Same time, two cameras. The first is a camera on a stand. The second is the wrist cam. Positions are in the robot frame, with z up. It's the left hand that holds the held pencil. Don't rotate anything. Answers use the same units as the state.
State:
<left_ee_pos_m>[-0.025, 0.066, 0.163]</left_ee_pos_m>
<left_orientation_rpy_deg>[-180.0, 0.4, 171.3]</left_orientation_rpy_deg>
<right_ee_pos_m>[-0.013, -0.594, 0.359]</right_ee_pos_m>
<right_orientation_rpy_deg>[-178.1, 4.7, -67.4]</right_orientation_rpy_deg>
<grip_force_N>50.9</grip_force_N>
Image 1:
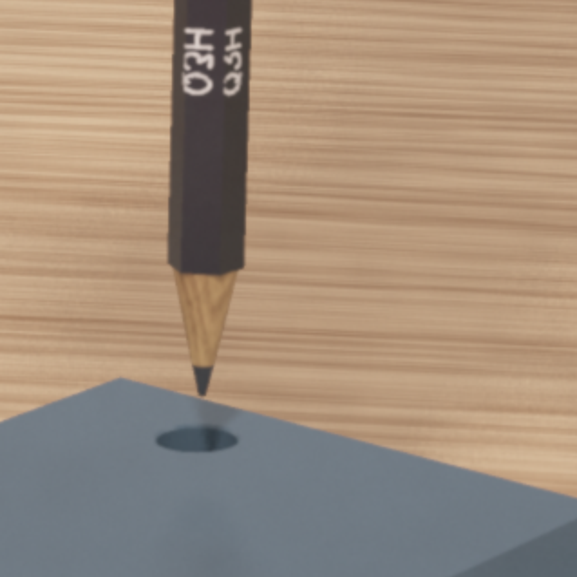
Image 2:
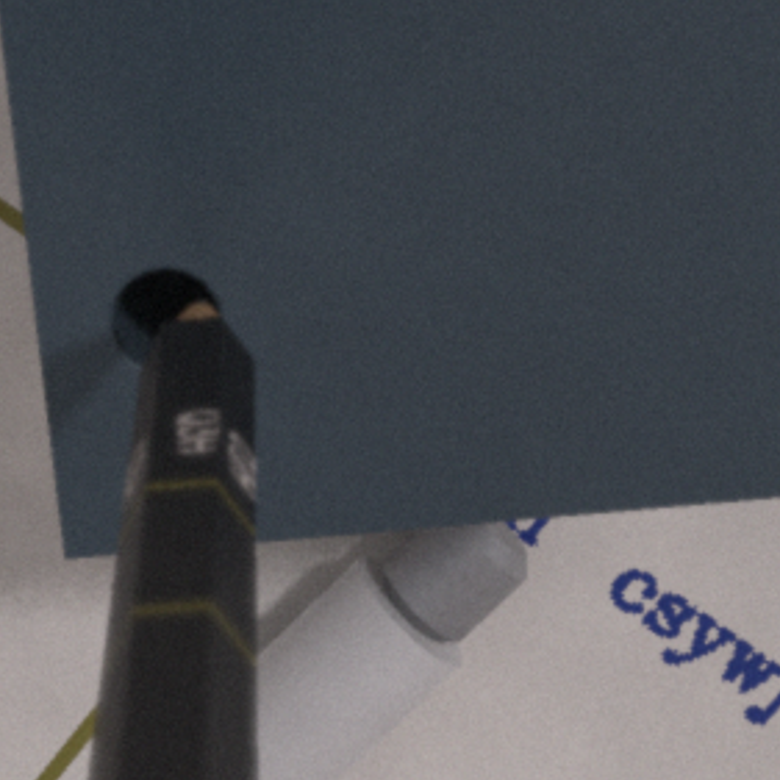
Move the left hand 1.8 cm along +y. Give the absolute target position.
[-0.025, 0.084, 0.163]
